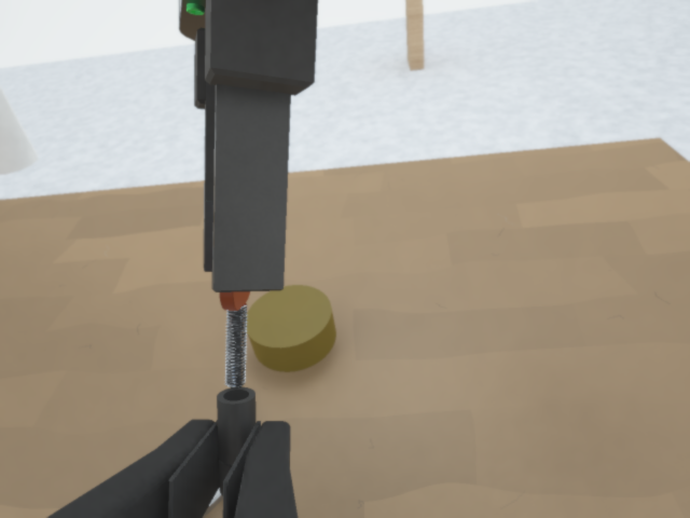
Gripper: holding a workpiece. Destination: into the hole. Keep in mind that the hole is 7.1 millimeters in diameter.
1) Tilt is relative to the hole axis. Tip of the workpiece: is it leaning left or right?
Left.

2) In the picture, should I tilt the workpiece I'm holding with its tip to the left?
No

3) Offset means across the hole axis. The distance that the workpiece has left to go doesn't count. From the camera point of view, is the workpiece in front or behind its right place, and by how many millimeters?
Behind, 6.9 mm

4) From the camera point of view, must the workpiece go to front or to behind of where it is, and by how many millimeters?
To front, 6.9 mm
